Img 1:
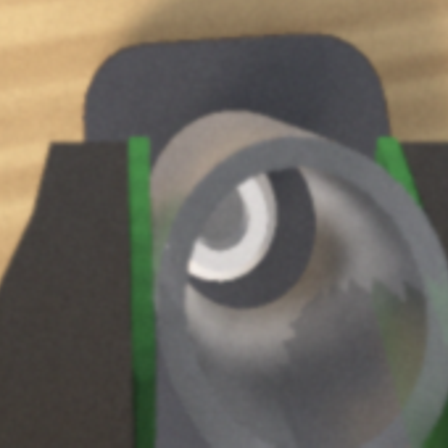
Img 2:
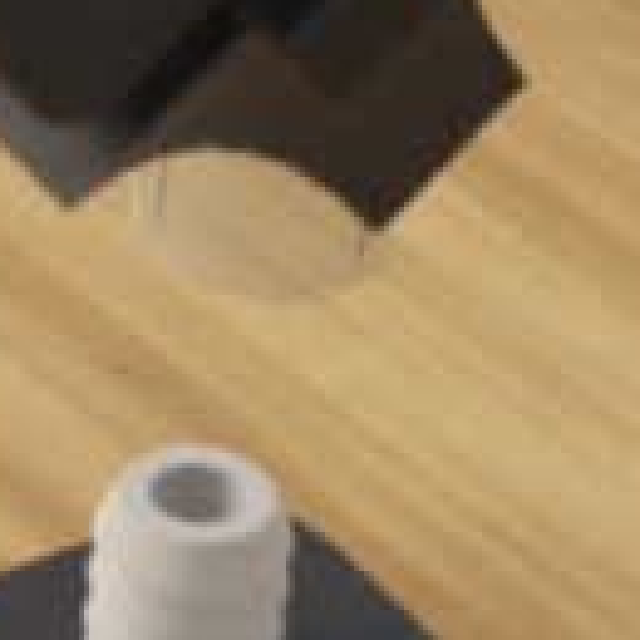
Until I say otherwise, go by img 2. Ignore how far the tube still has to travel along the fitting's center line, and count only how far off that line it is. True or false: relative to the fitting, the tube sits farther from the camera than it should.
True

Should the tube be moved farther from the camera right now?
No

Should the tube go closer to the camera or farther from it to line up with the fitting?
Closer

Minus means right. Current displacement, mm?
-2.3 mm

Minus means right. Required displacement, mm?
2.3 mm
